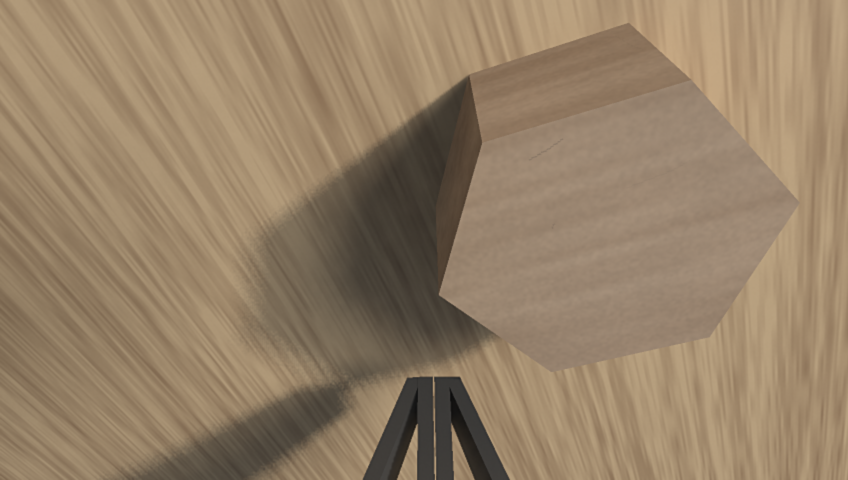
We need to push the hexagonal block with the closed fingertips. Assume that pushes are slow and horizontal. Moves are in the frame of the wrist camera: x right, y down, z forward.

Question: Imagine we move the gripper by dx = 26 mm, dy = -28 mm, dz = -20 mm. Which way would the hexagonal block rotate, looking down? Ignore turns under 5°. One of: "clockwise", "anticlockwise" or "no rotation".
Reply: anticlockwise

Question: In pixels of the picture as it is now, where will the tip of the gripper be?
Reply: (642, 207)
